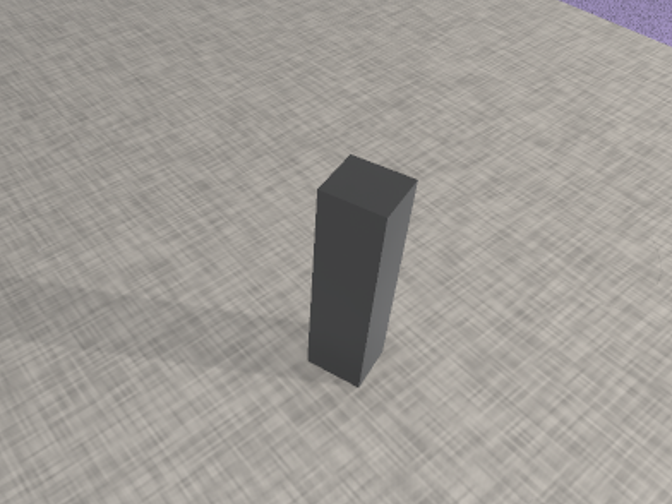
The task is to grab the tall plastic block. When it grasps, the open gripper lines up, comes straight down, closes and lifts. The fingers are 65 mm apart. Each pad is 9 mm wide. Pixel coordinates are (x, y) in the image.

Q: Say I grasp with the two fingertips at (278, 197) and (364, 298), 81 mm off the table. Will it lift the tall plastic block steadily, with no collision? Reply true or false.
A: false
